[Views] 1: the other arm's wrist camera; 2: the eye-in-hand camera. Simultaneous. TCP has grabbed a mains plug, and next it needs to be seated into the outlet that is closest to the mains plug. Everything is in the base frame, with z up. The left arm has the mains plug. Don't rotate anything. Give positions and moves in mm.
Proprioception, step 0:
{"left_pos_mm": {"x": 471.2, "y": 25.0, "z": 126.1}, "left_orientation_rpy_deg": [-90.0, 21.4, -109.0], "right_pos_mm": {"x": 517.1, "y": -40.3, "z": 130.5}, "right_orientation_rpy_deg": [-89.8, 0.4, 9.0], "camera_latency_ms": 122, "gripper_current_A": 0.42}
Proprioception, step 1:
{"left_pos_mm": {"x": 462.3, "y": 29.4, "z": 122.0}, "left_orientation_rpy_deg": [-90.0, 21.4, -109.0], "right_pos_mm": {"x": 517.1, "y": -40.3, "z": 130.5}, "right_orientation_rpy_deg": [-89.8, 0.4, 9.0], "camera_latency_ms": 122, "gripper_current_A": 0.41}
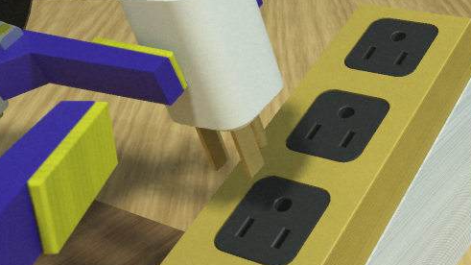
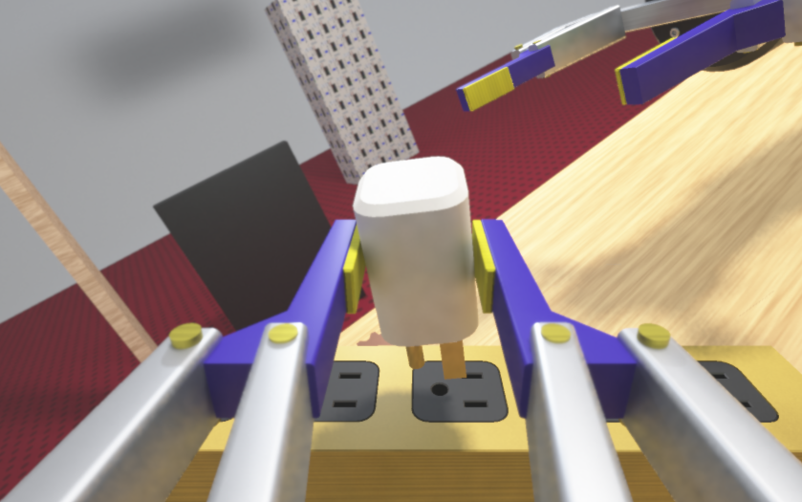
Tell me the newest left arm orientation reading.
[-90.0, 21.4, -109.0]
